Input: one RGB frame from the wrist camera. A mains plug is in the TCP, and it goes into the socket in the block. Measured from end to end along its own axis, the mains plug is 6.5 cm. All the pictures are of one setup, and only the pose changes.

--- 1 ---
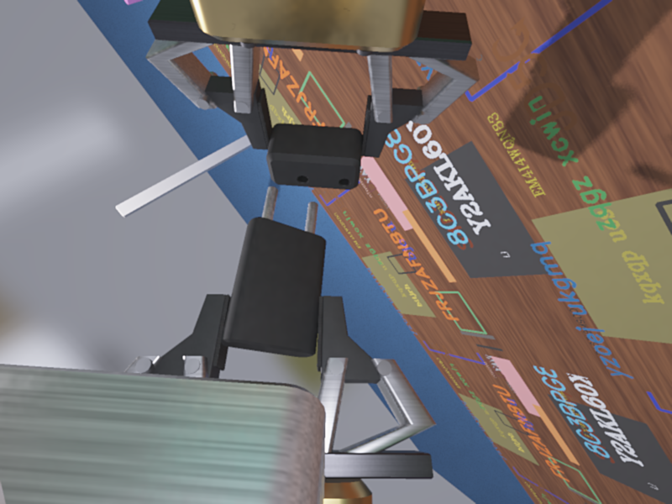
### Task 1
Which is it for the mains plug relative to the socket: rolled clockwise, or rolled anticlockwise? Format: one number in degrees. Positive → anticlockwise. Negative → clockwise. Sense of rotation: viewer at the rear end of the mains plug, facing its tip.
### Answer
-27.5

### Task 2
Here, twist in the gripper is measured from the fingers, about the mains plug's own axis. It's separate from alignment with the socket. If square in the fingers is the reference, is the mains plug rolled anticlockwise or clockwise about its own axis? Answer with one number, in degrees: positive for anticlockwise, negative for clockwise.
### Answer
-27.4

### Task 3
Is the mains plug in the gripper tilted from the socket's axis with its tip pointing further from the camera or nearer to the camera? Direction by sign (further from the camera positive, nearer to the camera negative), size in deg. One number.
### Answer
0.0
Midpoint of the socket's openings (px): [323, 181]

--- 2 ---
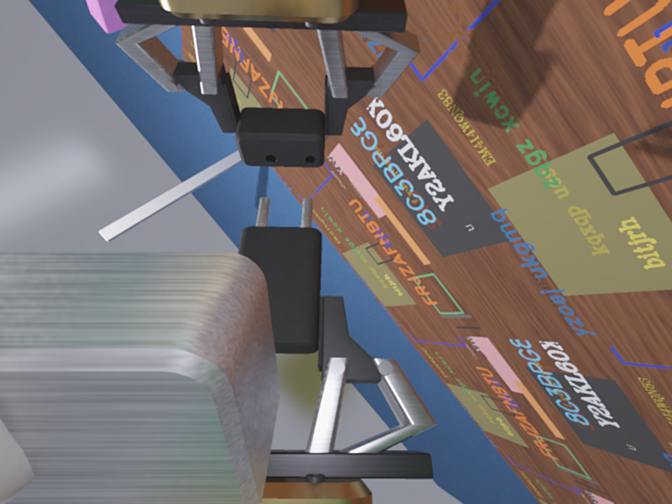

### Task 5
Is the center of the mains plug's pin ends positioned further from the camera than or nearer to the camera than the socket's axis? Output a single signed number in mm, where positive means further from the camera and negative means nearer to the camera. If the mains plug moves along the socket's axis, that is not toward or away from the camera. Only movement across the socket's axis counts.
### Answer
0

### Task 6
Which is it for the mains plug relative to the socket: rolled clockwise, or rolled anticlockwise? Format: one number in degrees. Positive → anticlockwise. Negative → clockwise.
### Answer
0.0

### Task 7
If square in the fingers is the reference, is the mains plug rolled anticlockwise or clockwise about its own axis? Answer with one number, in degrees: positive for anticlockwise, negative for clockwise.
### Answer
0.0

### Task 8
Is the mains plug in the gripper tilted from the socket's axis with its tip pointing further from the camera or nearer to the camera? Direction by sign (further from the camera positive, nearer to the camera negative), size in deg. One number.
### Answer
0.0
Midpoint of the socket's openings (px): [290, 159]

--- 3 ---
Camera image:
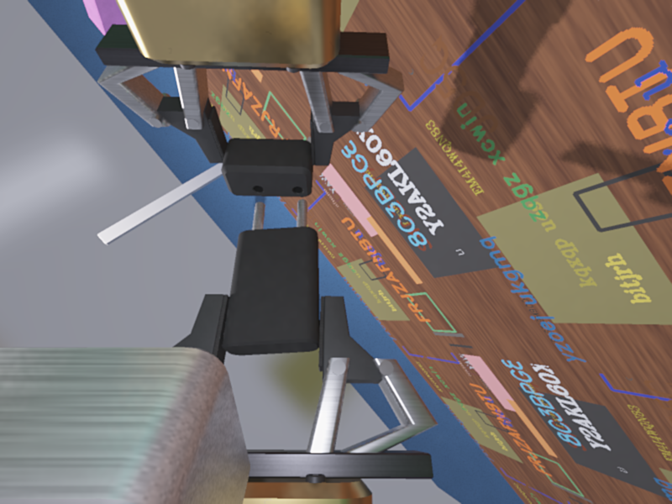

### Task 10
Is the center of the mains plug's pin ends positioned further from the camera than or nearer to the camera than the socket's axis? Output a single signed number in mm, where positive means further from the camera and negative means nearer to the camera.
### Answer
-5

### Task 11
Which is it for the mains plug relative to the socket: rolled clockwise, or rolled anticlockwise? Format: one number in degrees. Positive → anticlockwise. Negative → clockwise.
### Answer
4.2

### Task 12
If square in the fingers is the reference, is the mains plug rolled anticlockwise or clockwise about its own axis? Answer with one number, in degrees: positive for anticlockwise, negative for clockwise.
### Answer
4.3

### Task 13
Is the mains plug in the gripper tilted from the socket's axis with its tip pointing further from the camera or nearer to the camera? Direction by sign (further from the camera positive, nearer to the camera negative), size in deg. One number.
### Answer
3.3
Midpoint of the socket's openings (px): [278, 190]

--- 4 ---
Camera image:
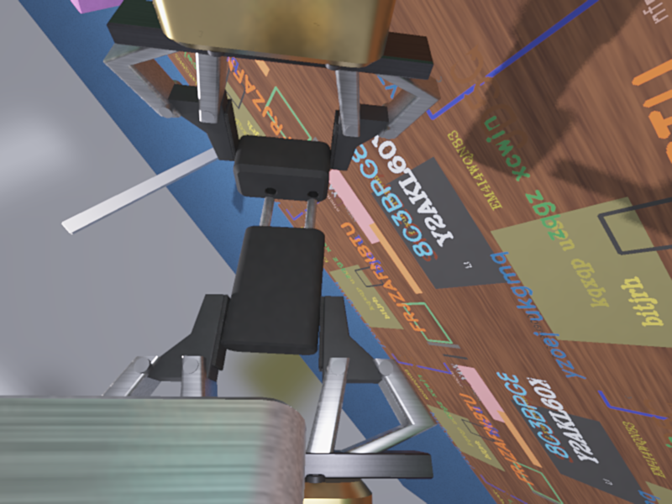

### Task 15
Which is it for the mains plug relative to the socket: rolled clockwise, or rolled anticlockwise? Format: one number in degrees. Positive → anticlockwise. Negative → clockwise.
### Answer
4.9

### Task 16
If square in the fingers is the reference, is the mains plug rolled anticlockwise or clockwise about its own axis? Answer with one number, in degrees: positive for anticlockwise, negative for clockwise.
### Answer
0.0
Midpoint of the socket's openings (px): [292, 193]
